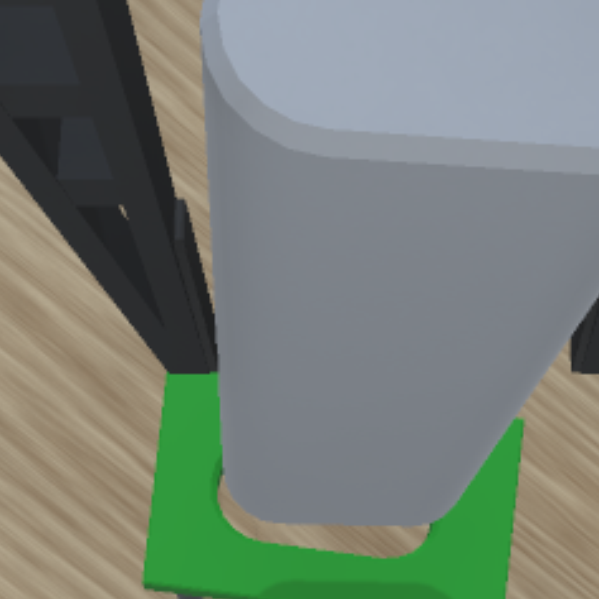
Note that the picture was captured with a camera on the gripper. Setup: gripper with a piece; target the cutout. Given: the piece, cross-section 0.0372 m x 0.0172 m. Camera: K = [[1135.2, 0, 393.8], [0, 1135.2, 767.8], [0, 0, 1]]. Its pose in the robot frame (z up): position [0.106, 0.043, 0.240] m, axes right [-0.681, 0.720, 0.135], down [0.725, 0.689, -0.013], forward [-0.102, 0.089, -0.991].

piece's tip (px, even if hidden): (344, 472)
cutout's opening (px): (328, 497)
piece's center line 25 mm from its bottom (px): (361, 415)
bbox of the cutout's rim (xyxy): [217, 438, 436, 556]
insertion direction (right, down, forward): [-0.13, 0.01, 0.99]
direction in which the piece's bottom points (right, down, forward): [-0.13, 0.04, 0.99]
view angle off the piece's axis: 18°
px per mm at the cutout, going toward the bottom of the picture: 5.9
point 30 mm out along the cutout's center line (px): (344, 445)

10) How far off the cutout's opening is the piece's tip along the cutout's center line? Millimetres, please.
Unclear when looking along the axis: roughly 11 to 32 mm. A look from the side would settle it.
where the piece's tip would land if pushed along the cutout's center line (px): (335, 498)
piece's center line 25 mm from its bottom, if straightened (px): (361, 421)

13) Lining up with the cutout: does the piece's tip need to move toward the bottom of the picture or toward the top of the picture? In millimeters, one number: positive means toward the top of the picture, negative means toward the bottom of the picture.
0.1

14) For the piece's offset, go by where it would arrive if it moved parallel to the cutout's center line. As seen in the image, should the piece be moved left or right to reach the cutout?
Left

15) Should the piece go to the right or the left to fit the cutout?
It should go to the left.

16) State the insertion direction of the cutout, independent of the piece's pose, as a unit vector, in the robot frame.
[0.00, 0.00, -1.00]

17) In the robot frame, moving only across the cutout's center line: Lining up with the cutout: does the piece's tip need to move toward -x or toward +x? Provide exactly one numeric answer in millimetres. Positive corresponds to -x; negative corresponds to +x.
-0.8

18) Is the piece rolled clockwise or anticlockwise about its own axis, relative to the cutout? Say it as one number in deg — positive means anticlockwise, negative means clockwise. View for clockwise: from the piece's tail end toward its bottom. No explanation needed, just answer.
7

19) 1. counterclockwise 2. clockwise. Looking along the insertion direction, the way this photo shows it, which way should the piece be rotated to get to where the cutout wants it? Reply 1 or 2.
2

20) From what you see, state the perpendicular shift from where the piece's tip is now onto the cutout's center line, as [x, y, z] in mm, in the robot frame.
[0.8, -1.0, 0.0]

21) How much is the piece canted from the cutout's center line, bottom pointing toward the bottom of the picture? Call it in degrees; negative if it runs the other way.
2

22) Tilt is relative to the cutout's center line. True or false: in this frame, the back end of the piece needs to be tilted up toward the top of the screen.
False

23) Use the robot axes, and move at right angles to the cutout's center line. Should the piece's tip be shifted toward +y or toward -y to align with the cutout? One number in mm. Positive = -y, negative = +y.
1.0
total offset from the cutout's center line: 1.2 mm
